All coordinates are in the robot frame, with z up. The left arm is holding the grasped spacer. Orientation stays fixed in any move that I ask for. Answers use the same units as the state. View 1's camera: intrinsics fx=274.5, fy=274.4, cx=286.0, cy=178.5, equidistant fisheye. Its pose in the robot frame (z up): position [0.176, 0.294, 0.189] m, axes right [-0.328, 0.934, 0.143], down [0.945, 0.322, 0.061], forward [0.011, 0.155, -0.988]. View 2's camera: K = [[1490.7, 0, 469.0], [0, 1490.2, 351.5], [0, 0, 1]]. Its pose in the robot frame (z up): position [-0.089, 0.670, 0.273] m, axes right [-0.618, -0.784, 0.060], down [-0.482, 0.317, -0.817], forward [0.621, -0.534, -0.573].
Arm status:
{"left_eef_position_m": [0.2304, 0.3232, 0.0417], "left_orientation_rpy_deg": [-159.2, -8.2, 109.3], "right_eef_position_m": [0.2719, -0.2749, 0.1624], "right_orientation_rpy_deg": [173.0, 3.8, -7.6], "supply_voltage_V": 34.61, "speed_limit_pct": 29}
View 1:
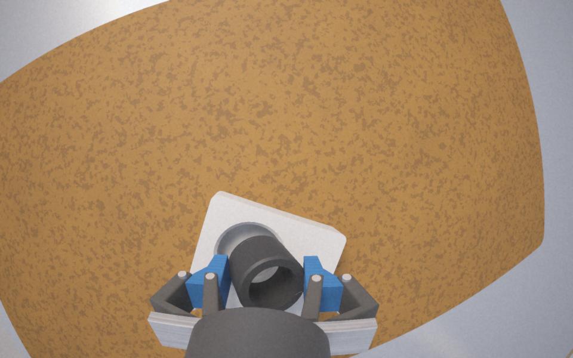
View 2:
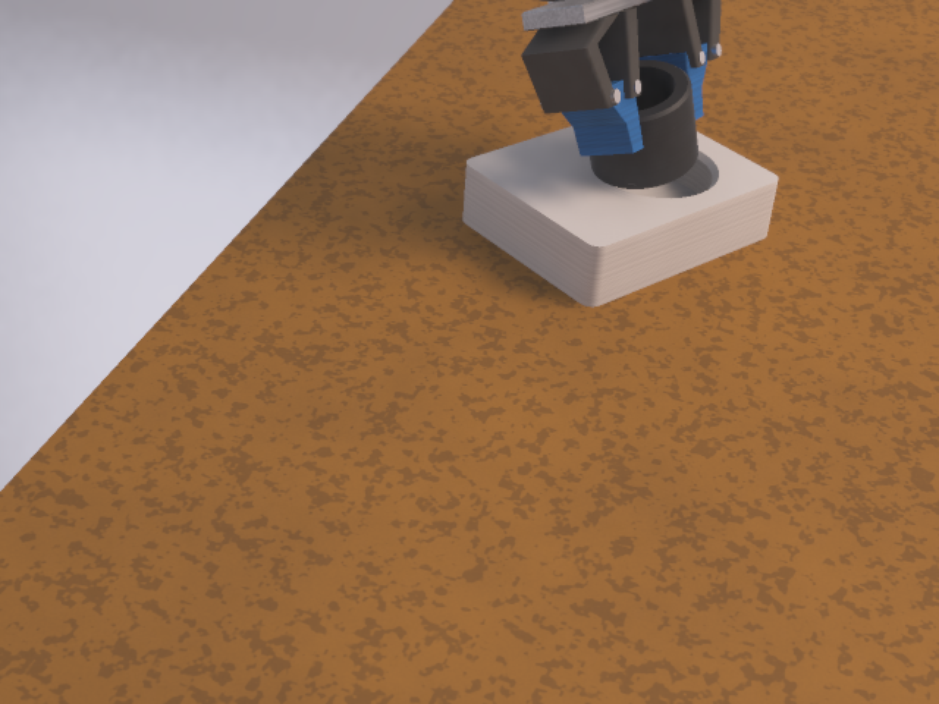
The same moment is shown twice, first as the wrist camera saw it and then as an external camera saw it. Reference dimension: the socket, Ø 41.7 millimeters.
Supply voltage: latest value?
34.61 V
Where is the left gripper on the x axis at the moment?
0.2304
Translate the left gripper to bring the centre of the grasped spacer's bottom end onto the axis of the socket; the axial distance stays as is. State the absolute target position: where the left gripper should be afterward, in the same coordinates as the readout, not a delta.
[0.2297, 0.3176, 0.0417]
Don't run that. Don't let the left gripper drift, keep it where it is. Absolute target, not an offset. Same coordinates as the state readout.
[0.2304, 0.3232, 0.0417]
